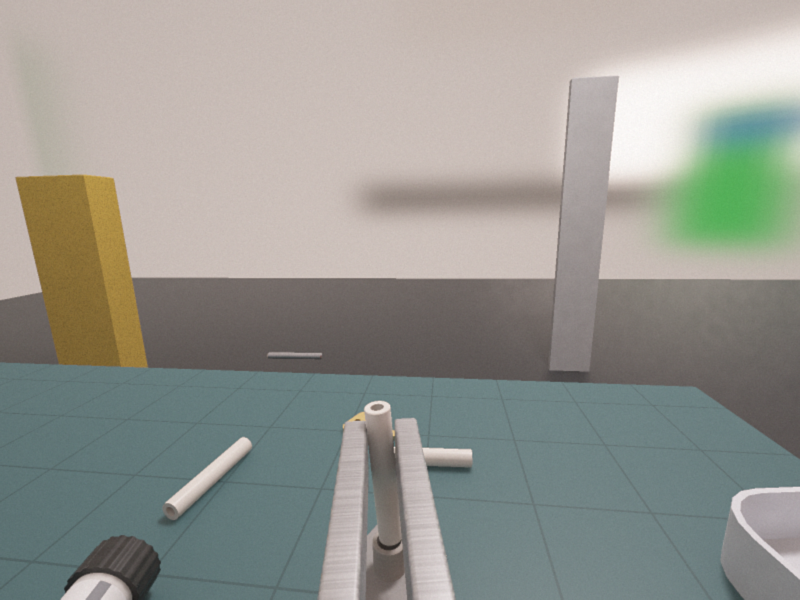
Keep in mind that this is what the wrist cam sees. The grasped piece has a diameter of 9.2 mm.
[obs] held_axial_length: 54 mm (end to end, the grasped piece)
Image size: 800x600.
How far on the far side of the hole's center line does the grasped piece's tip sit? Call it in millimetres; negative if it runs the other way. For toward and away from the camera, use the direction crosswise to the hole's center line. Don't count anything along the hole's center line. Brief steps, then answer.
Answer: Tip at (390, 535), hole at (389, 539)
Gap along the axis ≈ 1.6 mm
Pushed straight in, it lands at (390, 538)
Its miss has a component of 0.8 px further from the camera
Scale that way ≈ 2.19 px/mm
Offset = 0.8 / 2.19 = 0.4 mm
Final answer: 0.4
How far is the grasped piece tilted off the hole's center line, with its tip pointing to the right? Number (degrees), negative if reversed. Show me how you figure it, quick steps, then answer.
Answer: Tip at (390, 535)
50 mm back along its center line: (378, 418)
If it were straight, that would be at (387, 417)
The difference has a component of 9.3 px to the left
At about 2.83 px/mm, that's 9.3 / 2.83 = 3.3 mm
Its rear end leans asin(3.3 / 50) = 4° that way, so its tip points to the right
Final answer: 4
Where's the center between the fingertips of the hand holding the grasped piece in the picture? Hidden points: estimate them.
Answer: (381, 443)
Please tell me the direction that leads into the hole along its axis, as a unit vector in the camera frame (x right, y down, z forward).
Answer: [0.02, 0.97, 0.22]
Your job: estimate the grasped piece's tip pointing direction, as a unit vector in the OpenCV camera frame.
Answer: [0.08, 0.97, 0.22]
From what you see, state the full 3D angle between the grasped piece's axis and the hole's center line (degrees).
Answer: 4°
